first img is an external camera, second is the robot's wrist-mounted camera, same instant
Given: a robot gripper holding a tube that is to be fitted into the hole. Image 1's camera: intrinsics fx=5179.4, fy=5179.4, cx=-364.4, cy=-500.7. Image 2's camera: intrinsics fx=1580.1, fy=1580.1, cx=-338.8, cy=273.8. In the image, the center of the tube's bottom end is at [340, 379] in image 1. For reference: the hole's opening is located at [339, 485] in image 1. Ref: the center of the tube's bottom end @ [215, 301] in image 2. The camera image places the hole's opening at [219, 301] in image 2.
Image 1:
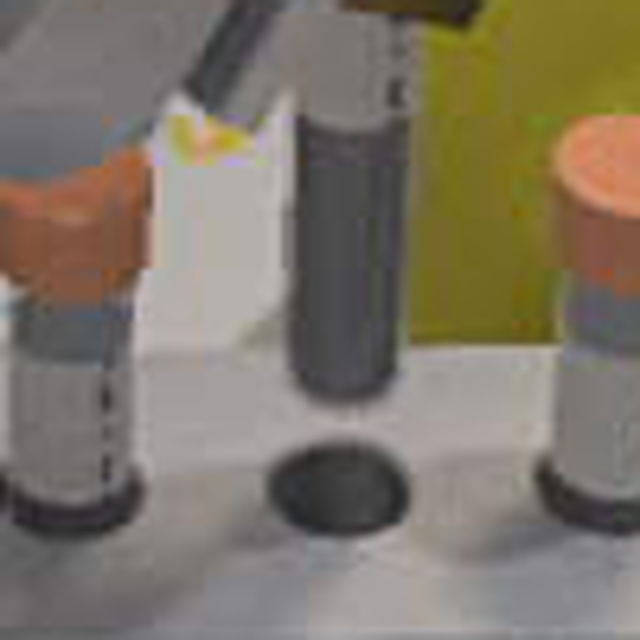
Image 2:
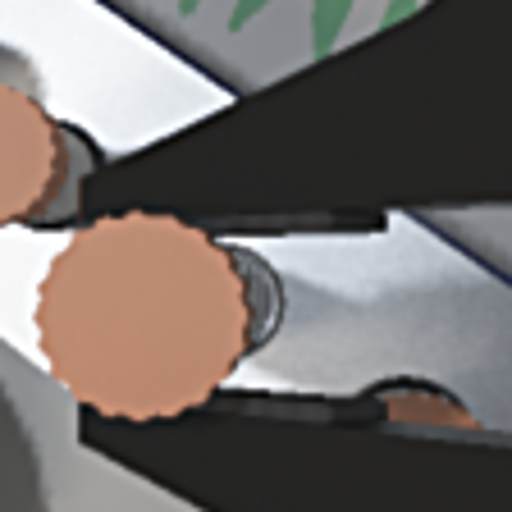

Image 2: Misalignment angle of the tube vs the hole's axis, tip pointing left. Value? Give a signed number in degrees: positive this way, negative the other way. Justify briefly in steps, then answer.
Tip at [215, 301]
50 mm back along its center line: [169, 310]
If it were straight, that would be at [169, 310]
The difference has a component of 0.0 px right
At about 12.02 px/mm, that's 0.0 / 12.02 = 0.0 mm
Its back end leans asin(0.0 / 50) = 0° that way
=> 0
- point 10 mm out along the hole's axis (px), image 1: [342, 409]
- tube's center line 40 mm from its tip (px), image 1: [354, 52]
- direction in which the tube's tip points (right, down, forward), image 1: [0.04, 0.85, 0.53]
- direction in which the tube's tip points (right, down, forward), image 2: [0.40, 0.00, 0.92]
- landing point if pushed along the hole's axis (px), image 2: [225, 299]
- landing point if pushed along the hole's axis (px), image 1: [336, 490]
